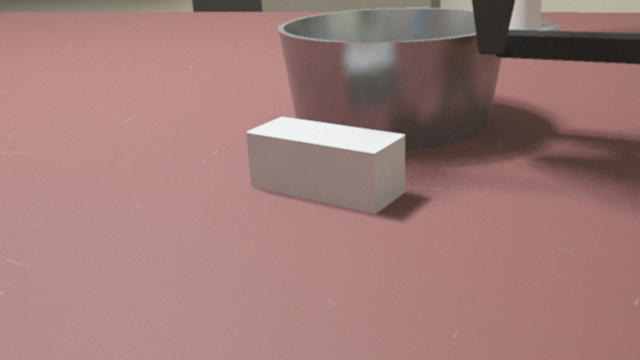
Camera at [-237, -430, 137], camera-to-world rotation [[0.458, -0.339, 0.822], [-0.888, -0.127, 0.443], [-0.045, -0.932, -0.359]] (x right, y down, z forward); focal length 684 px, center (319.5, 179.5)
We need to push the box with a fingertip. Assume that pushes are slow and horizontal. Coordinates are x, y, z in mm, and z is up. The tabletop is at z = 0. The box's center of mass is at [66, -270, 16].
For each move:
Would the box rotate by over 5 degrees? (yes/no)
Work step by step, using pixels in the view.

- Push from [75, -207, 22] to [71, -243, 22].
Center of mass: [325, 161]
Path: [234, 134] to [285, 143]
Looking along the push, its line passes 2 mm left of the center of mass.
That leaves almost no lever to turn it.
Answer: no
